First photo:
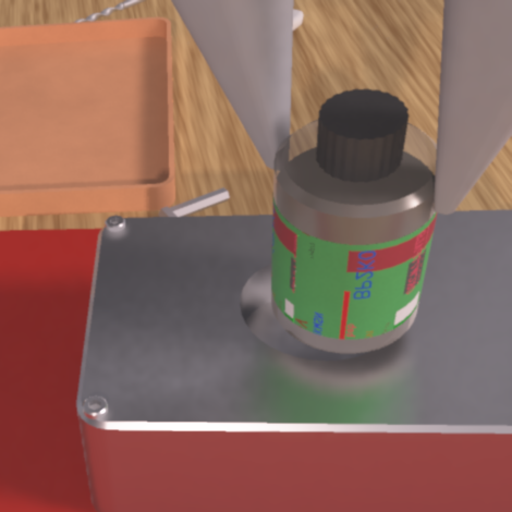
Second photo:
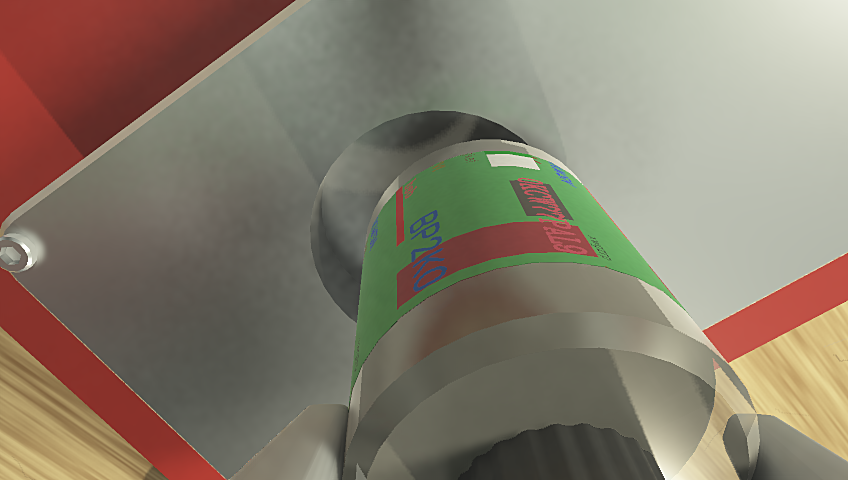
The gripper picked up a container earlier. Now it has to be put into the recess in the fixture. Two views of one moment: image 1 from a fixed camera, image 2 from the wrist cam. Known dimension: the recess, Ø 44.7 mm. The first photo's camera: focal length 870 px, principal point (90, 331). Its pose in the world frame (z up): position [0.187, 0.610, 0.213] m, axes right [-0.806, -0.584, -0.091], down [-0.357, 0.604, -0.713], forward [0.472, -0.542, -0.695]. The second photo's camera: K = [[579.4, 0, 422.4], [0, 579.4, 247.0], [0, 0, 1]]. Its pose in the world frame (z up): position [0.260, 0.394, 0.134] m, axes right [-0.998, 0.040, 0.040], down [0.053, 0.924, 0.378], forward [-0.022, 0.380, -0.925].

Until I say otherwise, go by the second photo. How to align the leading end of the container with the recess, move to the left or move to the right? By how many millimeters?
6.8 mm left
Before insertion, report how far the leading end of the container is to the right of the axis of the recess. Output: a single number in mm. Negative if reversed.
6.8
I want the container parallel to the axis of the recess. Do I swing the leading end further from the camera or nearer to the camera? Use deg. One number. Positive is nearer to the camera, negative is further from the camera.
-4.7
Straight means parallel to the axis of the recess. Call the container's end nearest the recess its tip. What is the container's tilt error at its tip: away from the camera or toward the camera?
The tip is off by 4.7° toward the camera.
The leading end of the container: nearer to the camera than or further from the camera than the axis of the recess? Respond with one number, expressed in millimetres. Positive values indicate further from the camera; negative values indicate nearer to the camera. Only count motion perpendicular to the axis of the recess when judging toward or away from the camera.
2.1
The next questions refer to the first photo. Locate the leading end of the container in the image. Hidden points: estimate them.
(342, 304)
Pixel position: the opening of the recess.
(318, 304)
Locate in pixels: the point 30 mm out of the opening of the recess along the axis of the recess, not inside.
(328, 220)
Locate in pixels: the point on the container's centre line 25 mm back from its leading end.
(349, 238)
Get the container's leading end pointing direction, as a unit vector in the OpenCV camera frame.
[0.14, 0.66, 0.74]
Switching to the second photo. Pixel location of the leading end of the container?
(480, 248)
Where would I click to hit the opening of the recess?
(438, 239)
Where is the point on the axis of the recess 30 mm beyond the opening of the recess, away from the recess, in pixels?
(453, 324)
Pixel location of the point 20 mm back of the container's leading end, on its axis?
(499, 313)
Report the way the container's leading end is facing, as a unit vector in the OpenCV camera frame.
[-0.04, -0.45, 0.89]
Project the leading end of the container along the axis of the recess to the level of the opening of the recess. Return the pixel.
(477, 239)
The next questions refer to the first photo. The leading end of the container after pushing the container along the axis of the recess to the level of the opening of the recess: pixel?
(340, 314)
